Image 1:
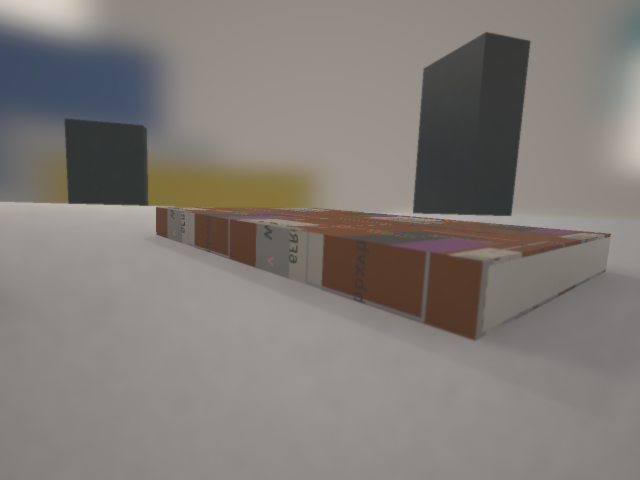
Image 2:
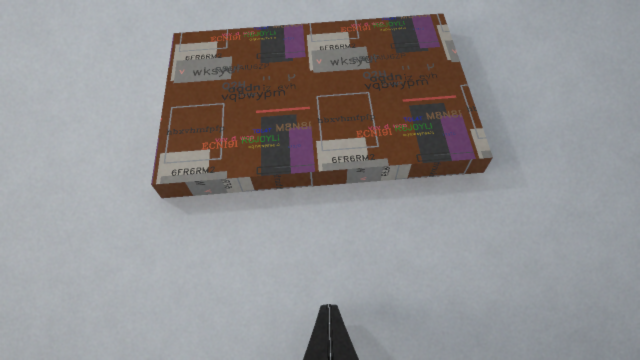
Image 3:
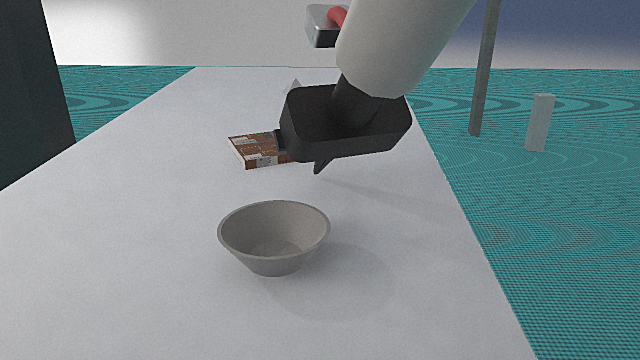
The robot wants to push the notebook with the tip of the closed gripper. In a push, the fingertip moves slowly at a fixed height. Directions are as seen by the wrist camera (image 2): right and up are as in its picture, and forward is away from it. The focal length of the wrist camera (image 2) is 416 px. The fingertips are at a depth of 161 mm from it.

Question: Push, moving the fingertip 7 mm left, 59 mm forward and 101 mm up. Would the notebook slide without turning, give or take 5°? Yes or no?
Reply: Yes

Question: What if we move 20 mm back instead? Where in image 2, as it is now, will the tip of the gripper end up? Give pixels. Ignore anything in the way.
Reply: (330, 326)

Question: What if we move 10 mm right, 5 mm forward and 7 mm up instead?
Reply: (353, 286)

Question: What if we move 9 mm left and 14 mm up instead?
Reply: (305, 271)
